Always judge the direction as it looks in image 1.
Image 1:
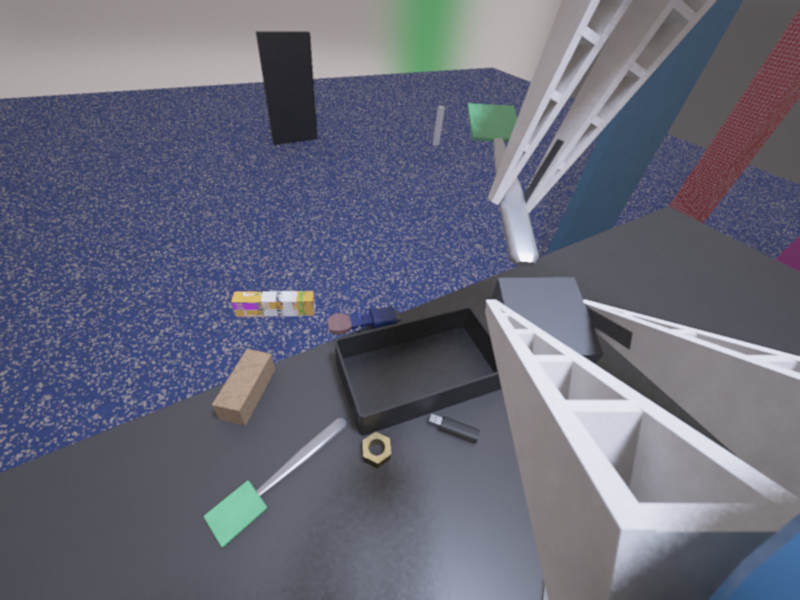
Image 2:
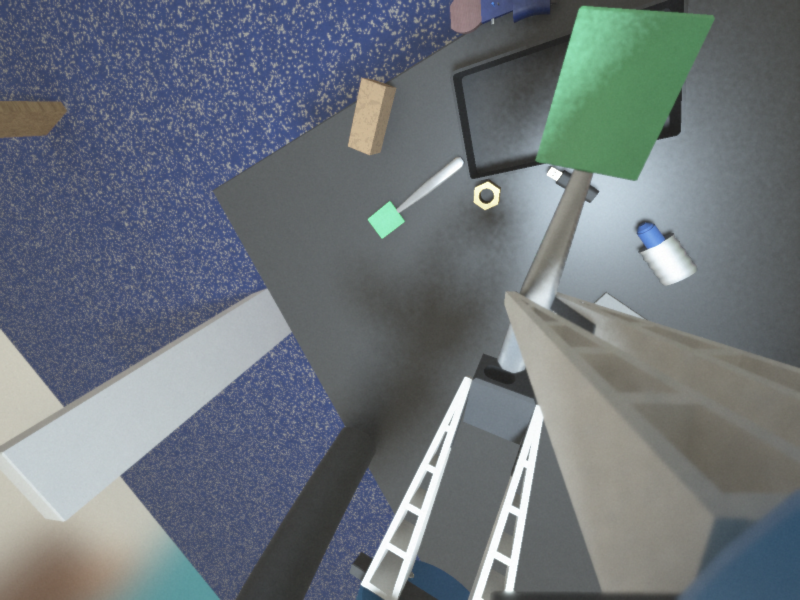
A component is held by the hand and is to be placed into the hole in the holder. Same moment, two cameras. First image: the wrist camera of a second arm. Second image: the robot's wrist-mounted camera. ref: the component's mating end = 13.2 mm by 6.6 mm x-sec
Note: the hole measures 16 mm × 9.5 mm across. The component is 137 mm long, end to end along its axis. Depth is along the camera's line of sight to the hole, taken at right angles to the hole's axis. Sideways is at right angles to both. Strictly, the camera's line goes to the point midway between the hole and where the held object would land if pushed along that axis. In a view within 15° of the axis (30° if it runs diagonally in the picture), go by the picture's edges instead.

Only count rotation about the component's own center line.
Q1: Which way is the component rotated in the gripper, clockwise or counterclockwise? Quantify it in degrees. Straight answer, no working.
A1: 25° counterclockwise

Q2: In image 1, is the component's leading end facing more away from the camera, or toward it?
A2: toward
